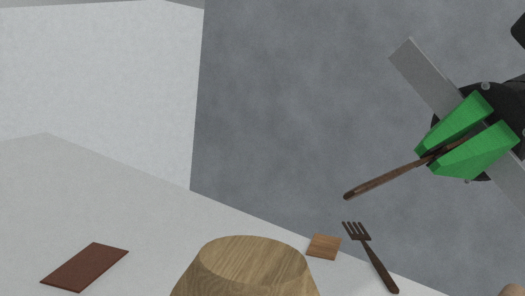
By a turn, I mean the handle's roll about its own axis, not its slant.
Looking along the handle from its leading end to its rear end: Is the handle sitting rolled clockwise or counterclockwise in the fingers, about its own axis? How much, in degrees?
Clockwise, 10°
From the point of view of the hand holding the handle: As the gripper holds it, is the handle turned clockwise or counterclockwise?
Counterclockwise
